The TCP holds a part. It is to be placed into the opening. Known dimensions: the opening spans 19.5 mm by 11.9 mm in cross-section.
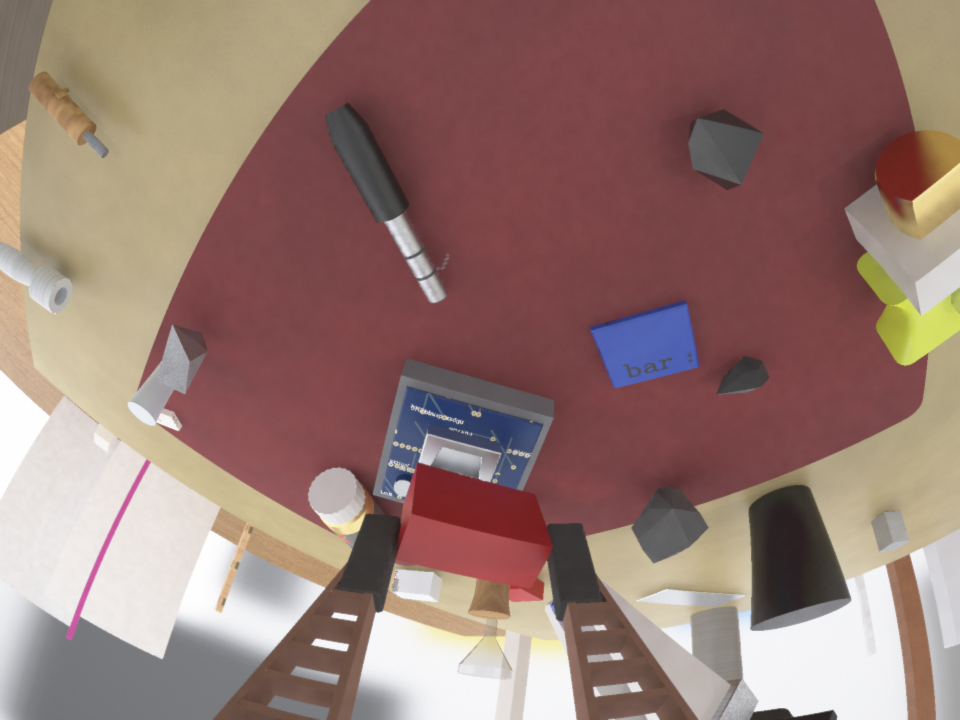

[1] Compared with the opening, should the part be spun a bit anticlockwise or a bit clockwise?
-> anticlockwise

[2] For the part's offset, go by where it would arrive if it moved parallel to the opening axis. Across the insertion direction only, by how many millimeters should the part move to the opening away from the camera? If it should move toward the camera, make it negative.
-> -2 mm

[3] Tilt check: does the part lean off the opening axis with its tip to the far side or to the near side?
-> far side

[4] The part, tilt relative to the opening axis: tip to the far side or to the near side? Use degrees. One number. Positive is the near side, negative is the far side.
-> -4.7

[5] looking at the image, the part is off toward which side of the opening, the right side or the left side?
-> the right side

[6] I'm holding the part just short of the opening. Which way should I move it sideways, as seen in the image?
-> Left.

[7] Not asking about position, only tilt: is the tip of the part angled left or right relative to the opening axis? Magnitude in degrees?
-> 3.9° left

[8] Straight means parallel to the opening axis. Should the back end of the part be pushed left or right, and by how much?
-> Left, 3.9°

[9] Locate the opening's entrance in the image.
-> (457, 466)

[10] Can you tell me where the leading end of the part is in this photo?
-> (468, 489)

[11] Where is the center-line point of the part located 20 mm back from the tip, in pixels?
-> (471, 523)

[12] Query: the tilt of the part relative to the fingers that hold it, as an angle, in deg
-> 6.9

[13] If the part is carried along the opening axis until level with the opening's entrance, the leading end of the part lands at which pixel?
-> (469, 472)

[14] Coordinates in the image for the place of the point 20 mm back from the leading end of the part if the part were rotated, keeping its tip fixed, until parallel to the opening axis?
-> (467, 527)

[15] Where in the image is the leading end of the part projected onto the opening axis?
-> (455, 482)

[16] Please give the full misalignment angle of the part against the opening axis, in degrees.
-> 6.1
